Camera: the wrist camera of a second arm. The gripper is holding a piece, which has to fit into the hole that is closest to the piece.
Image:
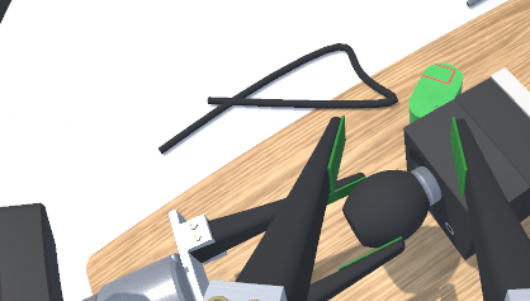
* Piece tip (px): (430, 182)
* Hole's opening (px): (421, 168)
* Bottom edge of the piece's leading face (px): (440, 198)
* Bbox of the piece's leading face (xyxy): [420, 166, 441, 198]
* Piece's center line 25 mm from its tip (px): (395, 203)
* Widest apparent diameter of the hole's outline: 44 px
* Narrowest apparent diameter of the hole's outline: 11 px
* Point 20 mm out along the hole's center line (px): (393, 184)
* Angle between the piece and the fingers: 4.0°
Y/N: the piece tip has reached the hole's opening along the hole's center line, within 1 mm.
Yes
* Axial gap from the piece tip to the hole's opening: 0.7 mm
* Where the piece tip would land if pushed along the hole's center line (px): (431, 182)
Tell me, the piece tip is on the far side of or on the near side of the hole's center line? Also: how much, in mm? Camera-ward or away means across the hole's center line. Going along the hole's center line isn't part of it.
Can't tell exactly from this view: probably between 13.0 mm to the near side and 0.0 mm. I'd look again from closer, or from another side.
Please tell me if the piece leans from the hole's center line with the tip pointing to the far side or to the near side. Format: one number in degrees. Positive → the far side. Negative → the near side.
+2.7
